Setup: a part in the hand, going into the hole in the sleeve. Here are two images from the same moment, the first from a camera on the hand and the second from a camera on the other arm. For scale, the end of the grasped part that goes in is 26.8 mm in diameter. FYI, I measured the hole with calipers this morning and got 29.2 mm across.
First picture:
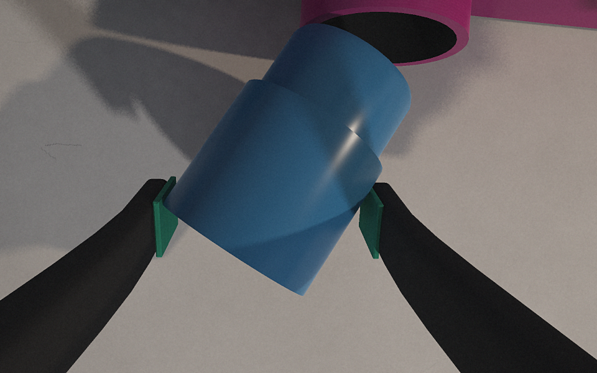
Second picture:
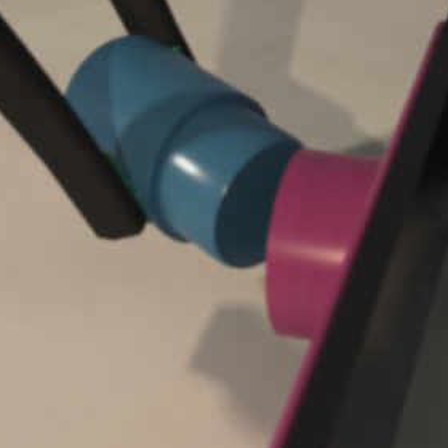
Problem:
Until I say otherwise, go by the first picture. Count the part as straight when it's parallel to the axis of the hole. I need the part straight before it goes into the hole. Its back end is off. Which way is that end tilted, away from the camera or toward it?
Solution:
Toward the camera.

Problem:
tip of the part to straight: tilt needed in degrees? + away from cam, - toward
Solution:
-10°

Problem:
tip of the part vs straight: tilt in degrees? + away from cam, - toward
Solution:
+10°

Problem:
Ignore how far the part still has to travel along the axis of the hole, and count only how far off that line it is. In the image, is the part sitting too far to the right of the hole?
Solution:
No

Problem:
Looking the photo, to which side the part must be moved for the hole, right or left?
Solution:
Right

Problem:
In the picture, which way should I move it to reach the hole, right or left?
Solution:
right

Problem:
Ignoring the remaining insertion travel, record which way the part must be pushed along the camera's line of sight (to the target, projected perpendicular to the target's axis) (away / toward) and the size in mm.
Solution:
Away, 3.7 mm

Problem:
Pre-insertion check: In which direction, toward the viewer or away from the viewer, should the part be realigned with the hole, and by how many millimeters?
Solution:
Away from the viewer, 3.7 mm

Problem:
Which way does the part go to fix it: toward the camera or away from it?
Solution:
Away from the camera, 3.7 mm.

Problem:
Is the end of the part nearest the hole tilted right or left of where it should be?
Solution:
right

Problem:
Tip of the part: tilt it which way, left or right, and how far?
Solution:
27° to the left
